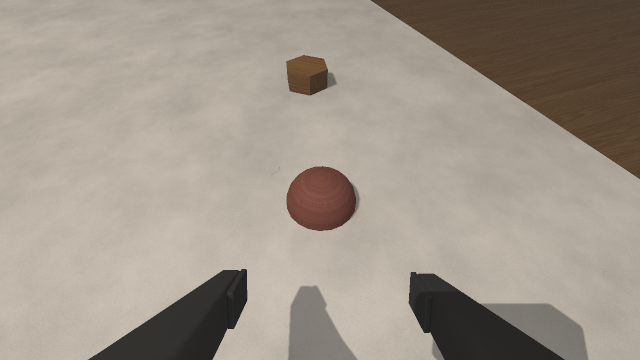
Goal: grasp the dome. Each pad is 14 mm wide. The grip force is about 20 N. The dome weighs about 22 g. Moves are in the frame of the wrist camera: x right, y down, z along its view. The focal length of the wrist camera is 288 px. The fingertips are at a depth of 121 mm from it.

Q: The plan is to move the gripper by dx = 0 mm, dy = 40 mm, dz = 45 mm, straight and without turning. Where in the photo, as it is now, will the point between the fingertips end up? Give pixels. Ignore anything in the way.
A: [325, 326]

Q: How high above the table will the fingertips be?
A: -7 mm

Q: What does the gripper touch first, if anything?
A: The table

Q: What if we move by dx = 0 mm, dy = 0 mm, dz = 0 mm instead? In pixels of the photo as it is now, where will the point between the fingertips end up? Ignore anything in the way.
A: [328, 284]

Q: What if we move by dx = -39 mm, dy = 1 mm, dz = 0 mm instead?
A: [234, 287]
